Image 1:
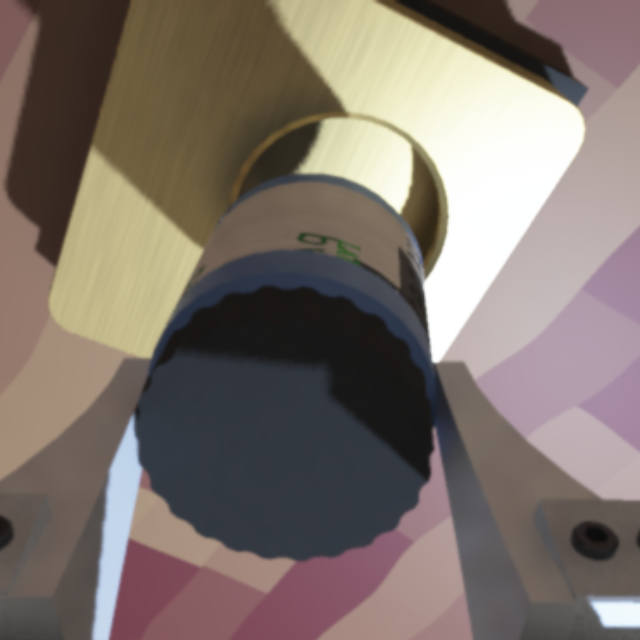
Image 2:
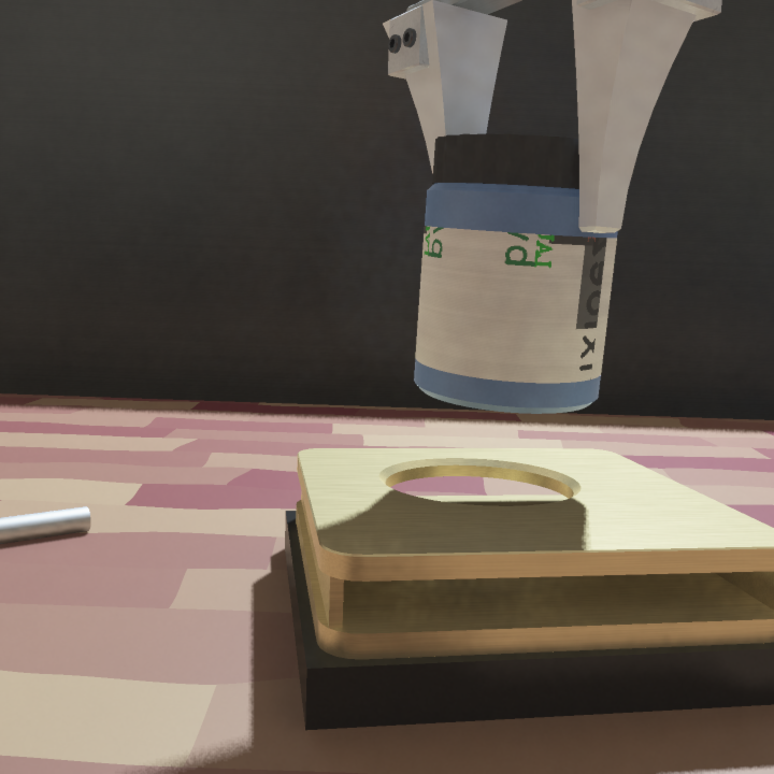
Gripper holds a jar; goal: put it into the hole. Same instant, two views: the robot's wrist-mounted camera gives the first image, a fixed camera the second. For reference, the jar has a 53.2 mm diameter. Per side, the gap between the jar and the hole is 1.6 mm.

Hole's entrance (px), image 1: [337, 227]
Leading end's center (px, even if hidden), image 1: [313, 279]
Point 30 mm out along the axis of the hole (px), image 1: [342, 276]
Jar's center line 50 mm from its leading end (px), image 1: [293, 389]
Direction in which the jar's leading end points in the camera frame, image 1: [0.10, -0.56, 0.82]
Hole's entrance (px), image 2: [478, 479]
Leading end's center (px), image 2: [504, 392]
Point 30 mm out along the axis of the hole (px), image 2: [483, 380]
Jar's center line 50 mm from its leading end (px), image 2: [520, 218]
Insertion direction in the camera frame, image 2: [-0.03, 0.99, 0.12]
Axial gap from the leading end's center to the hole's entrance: 27.2 mm
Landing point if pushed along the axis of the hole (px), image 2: [499, 483]
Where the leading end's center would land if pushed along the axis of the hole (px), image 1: [311, 235]
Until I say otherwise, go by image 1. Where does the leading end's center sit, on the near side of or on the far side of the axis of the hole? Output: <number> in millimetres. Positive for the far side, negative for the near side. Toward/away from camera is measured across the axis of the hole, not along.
+1.5
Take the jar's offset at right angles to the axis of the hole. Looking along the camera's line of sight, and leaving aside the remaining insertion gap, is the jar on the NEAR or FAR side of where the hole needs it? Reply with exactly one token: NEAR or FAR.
FAR
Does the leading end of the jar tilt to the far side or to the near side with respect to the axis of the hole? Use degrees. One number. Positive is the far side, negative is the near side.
+2
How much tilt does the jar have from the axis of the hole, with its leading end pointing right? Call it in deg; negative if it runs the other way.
+5
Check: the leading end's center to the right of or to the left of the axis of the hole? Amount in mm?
Left, 7.2 mm
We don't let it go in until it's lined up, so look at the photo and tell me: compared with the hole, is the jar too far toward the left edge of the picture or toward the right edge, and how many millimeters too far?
Toward the left edge, 7.2 mm
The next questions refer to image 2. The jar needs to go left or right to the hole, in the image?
Left
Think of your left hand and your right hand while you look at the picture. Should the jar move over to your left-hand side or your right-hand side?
It should move over to the left-hand side.
